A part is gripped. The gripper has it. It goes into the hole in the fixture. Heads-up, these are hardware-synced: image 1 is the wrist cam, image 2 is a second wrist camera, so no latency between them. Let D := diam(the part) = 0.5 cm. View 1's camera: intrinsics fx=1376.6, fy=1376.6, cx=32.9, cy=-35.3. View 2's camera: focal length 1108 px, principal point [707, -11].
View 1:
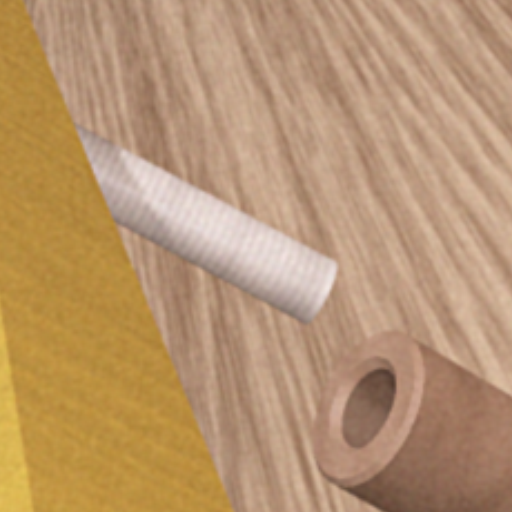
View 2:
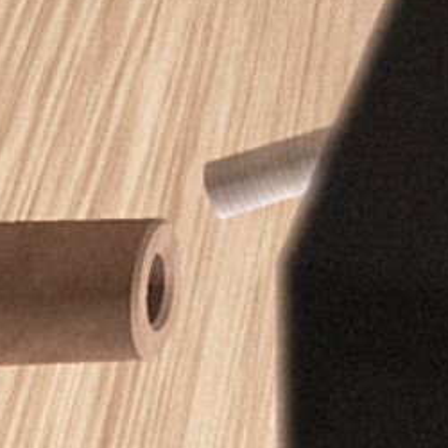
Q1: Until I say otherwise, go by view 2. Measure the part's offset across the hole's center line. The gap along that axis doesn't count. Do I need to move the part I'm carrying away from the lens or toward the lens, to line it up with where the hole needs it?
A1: I need to move it toward the lens.
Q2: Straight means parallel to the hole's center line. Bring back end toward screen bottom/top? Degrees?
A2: Toward screen bottom, 17°
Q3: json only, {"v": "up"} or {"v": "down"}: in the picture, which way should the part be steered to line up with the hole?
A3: {"v": "down"}
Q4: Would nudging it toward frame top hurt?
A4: Yes
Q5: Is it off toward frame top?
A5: Yes
